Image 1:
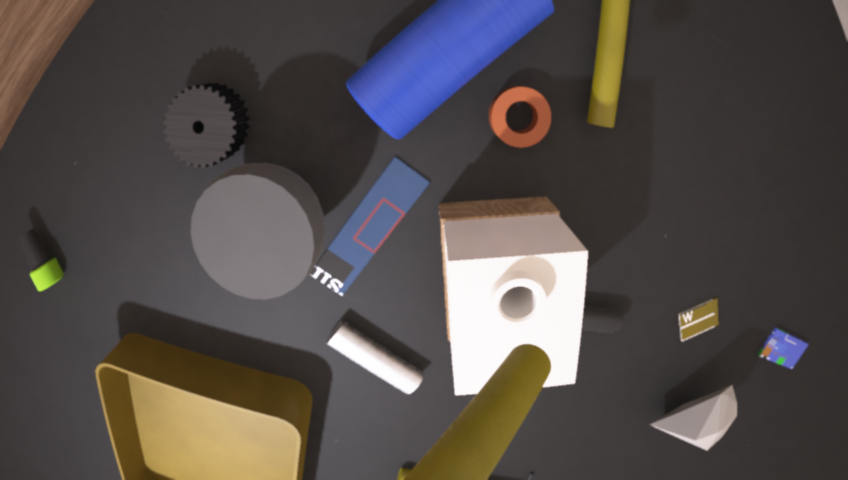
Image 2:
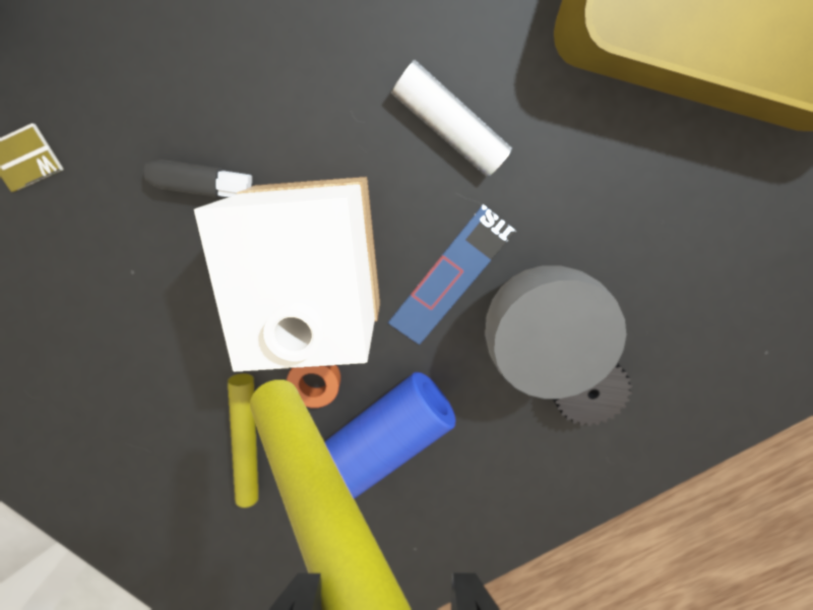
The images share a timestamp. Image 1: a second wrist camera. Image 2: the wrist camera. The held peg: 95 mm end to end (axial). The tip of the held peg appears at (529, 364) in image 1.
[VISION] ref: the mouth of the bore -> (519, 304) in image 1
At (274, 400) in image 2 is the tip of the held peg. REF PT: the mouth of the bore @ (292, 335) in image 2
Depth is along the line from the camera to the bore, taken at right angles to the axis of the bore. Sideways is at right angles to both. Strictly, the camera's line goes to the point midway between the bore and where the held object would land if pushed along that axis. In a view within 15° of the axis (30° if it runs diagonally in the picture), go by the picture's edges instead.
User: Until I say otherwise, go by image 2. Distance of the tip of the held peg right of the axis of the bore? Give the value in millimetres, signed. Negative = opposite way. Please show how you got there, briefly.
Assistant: Tip at (274, 400), bore at (292, 335)
Gap along the axis ≈ 43.7 mm
Pushed straight in, it lands at (304, 340)
Its miss has a component of 12.8 px right
Scale that way ≈ 2.5 px/mm
Offset = 12.8 / 2.5 = 5.1 mm
Answer: 5.1
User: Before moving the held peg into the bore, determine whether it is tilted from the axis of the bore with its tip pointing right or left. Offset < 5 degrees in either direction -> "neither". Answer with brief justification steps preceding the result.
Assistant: Tip at (274, 400)
50 mm back along its center line: (330, 527)
If it were straight, that would be at (207, 533)
The difference has a component of 108.5 px right
At about 4.56 px/mm, that's 108.5 / 4.56 = 23.8 mm
Its back end leans asin(23.8 / 50) = 28° that way, so its tip points left
Answer: left
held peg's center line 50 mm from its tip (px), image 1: (465, 455)
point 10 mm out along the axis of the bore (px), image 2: (286, 346)
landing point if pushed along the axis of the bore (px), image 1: (508, 299)
